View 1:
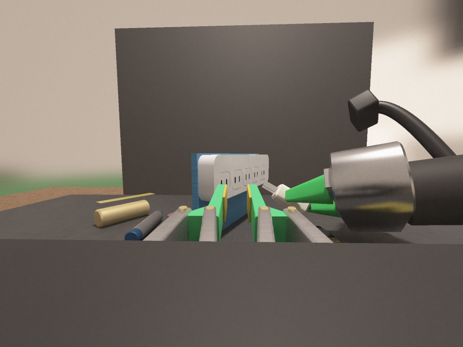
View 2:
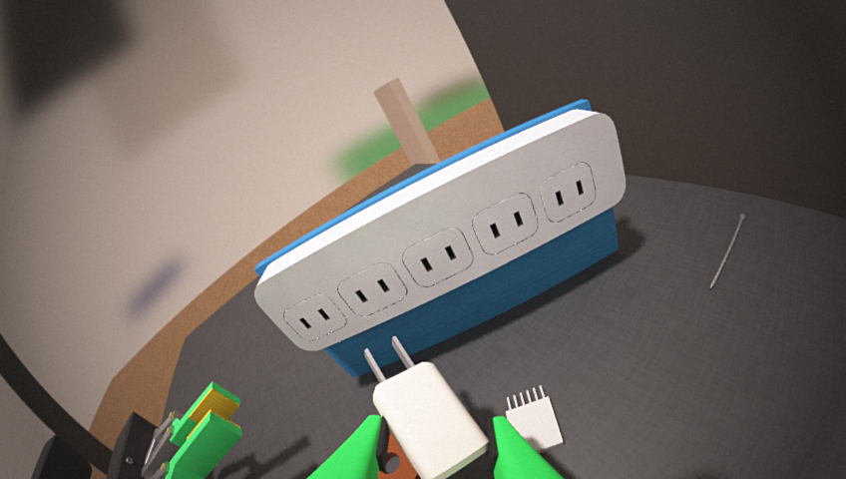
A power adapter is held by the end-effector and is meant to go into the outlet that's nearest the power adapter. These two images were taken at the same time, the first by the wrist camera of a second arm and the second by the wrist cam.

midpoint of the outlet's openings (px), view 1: (237, 179)
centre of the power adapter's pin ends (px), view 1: (263, 184)
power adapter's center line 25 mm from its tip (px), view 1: (281, 194)
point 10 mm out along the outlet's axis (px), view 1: (244, 179)
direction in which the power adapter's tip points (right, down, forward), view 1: [-0.86, -0.50, 0.12]
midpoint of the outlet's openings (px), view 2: (372, 291)
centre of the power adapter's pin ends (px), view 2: (379, 345)
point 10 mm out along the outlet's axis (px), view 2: (372, 303)
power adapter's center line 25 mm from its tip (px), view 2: (411, 396)
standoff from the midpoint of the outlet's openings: 35 mm
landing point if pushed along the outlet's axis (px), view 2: (378, 295)
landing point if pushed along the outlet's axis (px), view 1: (237, 182)
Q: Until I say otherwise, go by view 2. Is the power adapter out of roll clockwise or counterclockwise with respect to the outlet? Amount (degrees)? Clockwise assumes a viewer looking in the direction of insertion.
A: 27° clockwise
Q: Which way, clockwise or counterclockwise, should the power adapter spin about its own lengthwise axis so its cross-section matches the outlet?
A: counterclockwise
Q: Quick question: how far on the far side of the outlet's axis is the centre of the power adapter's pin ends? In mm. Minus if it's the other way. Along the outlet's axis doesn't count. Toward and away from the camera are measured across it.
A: 3
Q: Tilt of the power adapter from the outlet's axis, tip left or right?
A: left
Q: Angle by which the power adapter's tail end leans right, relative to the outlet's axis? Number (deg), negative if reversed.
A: 27
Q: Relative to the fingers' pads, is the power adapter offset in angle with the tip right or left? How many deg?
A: 34° left
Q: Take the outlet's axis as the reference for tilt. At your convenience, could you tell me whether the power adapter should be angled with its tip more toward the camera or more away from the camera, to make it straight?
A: Away
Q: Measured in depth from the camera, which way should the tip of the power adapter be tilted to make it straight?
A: Away from the camera
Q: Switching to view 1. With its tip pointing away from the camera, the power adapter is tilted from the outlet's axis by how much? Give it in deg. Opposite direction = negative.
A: -20
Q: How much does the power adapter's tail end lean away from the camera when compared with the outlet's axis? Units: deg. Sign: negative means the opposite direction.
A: 20
